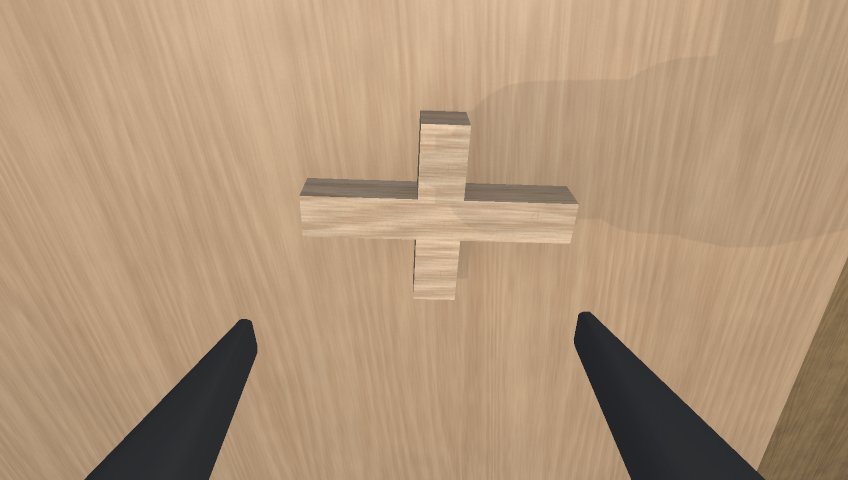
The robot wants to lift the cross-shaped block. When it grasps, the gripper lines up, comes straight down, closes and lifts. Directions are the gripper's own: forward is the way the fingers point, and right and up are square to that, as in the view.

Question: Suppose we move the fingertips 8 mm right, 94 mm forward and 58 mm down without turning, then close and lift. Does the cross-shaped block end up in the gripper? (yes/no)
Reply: yes

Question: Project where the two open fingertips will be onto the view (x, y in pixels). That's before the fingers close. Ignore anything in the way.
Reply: (359, 291) and (509, 288)

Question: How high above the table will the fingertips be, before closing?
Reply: 8 mm
